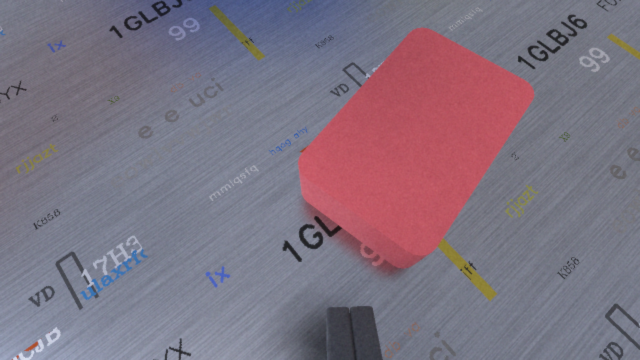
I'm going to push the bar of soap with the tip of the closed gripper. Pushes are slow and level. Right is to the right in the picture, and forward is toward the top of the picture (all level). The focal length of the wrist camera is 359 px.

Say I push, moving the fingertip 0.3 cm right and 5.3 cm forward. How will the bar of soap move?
It slides, and turns clockwise by about 15° (seen from above).

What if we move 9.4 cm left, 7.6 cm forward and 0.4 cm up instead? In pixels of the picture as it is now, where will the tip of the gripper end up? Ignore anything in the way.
(111, 123)
